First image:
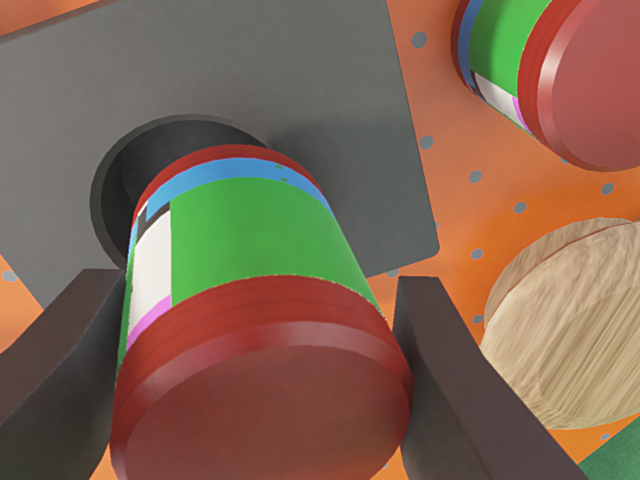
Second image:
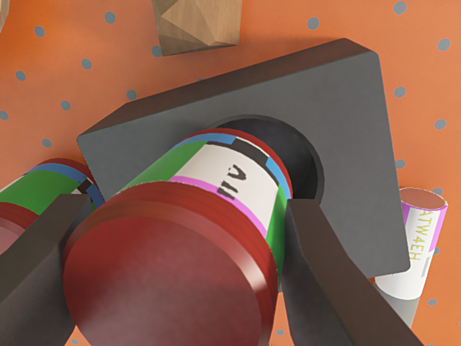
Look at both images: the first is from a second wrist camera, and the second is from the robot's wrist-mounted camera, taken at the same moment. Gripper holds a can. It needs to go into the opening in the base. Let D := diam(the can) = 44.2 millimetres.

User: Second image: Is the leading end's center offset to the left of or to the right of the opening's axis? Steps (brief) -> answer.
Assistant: Leading end at [225, 191], opening at [250, 185]
Gap along the axis ≈ 6.5 mm
Pushed straight in, it lands at [227, 182]
Its miss has a component of 22.4 px to the left
Scale that way ≈ 2.88 px/mm
Offset = 22.4 / 2.88 = 7.8 mm
Answer: Left
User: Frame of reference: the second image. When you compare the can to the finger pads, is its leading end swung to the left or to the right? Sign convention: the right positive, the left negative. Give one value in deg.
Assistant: 13
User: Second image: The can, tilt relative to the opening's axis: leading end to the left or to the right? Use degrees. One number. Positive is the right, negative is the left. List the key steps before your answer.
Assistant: Leading end at [225, 191]
50 mm back along its center line: [171, 285]
If it were straight, that would be at [198, 299]
The difference has a component of 29.2 px to the left
At about 4.74 px/mm, that's 29.2 / 4.74 = 6.2 mm
Its rear end leans asin(6.2 / 50) = 7° that way, so its leading end points to the right
Answer: 7
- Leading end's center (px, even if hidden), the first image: [233, 230]
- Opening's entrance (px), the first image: [201, 217]
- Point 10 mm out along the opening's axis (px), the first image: [198, 238]
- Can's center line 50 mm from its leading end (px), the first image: [267, 405]
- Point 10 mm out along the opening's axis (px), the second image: [248, 198]
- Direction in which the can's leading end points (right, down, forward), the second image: [0.22, -0.34, 0.91]
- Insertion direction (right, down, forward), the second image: [0.10, -0.41, 0.91]
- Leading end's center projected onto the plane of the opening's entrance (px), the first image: [234, 216]
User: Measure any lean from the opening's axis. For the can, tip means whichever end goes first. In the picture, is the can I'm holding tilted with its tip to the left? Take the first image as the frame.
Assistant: Yes
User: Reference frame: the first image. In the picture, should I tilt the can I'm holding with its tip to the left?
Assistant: No
